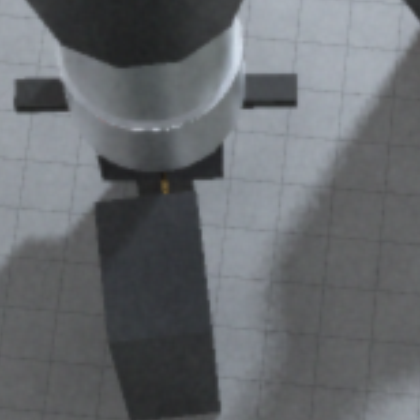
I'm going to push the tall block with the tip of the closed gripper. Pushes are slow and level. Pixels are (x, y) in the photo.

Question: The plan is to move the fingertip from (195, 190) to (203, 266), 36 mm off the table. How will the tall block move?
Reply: It slides, and turns clockwise by about 5° (seen from above).
